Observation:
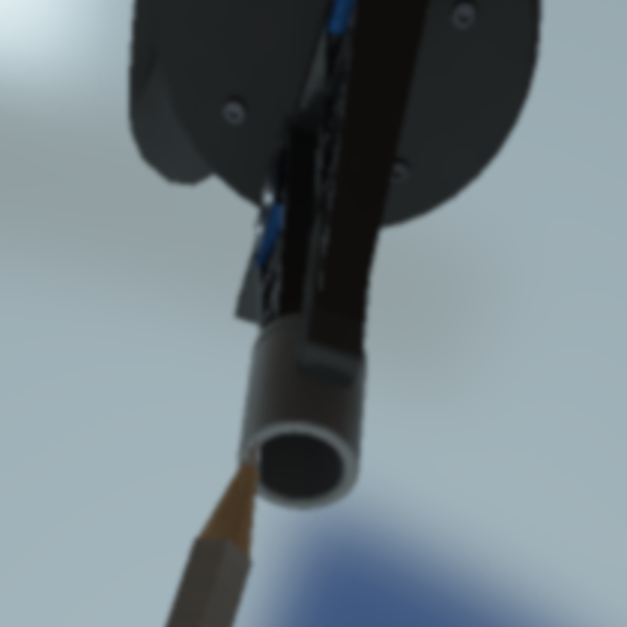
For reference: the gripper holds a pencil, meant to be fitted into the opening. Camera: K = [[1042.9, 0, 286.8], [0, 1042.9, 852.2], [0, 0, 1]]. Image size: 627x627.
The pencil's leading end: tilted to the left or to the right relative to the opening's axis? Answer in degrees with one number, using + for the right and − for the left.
8.3

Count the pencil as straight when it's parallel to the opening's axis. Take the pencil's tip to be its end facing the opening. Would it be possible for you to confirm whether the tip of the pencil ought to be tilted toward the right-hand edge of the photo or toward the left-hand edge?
It ought to be tilted toward the left-hand edge.

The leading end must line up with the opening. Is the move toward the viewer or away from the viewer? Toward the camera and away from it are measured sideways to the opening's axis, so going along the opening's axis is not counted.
away

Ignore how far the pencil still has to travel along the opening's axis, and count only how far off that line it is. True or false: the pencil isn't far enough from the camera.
True

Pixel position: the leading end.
(256, 443)

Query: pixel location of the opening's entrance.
(297, 469)

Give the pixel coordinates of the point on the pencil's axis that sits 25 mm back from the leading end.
(209, 591)

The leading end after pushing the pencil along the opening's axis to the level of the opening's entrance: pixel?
(271, 326)
